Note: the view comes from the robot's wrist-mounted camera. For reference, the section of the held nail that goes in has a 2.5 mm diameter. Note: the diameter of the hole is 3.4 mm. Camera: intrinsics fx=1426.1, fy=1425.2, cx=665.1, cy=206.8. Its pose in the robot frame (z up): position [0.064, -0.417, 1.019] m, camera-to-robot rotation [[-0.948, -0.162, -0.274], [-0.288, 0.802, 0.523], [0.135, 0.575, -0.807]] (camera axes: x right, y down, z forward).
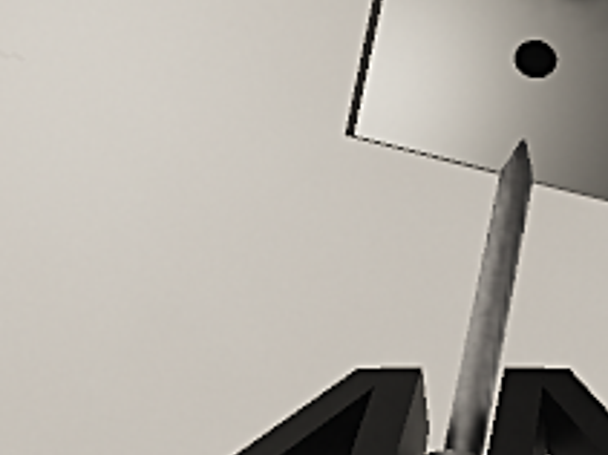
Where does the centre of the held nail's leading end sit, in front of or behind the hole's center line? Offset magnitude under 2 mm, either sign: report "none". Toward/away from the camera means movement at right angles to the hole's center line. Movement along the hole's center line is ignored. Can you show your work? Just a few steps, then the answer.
Tip at [523, 141], hole at [535, 59]
Gap along the axis ≈ 11.7 mm
Pushed straight in, it lands at [535, 67]
Its miss has a component of 8.5 px away from the viewer
Scale that way ≈ 11.03 px/mm
Offset = 8.5 / 11.03 = 0.8 mm
=> none

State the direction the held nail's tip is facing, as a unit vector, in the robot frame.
[-0.13, -0.25, -0.96]

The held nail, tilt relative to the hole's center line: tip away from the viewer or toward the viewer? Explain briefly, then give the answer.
If it were straight, the held nail would be seen about 31° from end-on
It's seen about 45° from end-on
Its tail end leans 45 - 31 = 14° away from the viewer, so its tip points toward the viewer
=> toward

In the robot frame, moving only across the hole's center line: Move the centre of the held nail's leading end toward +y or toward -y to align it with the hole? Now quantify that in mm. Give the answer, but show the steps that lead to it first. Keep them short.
Move to the right ≈ -0.1 mm, along [-0.99, -0.10, 0.14]
Move away from the viewer ≈ -0.8 mm, along [-0.10, 1.00, 0.01]
y: -0.1 × -0.1 + -0.8 × 1.0 = -0.8 mm
=> -y, 0.8 mm
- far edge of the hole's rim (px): [532, 77]
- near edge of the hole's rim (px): [538, 40]
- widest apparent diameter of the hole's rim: 43 px
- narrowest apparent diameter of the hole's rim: 38 px
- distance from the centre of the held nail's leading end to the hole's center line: 0.8 mm
